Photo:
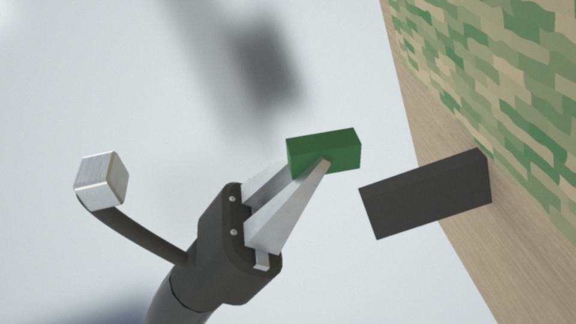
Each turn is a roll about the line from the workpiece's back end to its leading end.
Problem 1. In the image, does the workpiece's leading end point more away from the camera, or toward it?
toward
